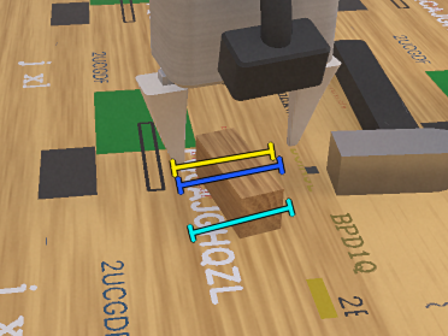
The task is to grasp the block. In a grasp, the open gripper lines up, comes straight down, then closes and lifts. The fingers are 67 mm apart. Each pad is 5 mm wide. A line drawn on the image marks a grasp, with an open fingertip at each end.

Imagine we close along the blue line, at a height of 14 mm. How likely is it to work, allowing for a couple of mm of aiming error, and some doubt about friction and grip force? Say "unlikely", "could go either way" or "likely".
likely
